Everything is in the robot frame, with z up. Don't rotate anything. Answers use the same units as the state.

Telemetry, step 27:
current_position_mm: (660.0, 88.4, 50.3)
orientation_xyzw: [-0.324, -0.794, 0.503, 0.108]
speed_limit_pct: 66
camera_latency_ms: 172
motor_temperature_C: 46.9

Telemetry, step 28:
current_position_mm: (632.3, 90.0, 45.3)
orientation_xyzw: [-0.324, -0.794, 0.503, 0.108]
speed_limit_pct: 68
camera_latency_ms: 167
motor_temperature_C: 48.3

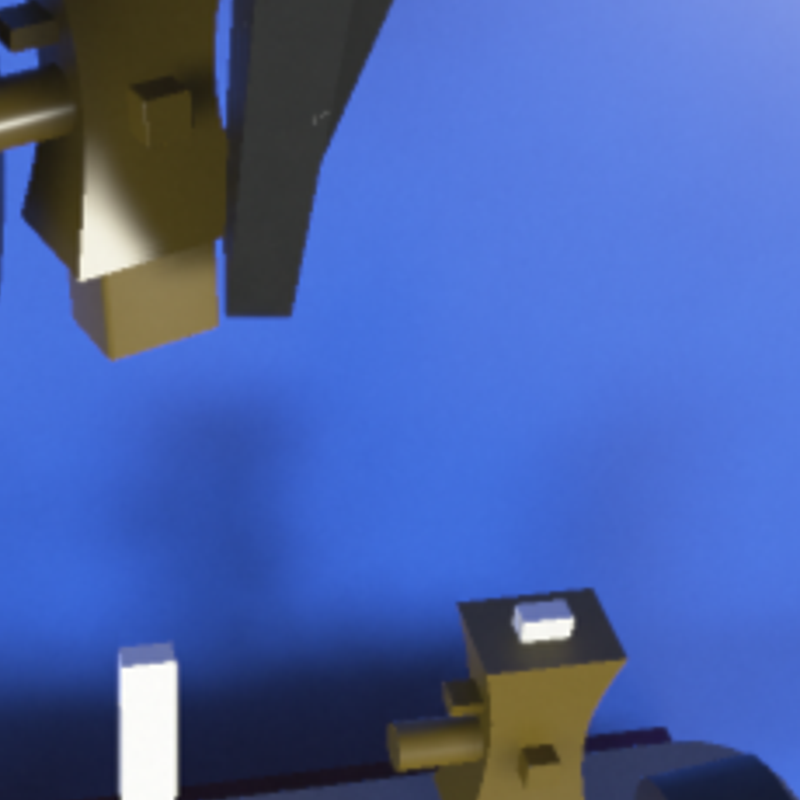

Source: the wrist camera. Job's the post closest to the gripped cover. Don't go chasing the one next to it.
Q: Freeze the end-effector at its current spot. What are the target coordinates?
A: (632.3, 90.0, 45.3)
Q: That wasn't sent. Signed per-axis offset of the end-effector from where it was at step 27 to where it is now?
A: (-27.7, 1.6, -5.0)
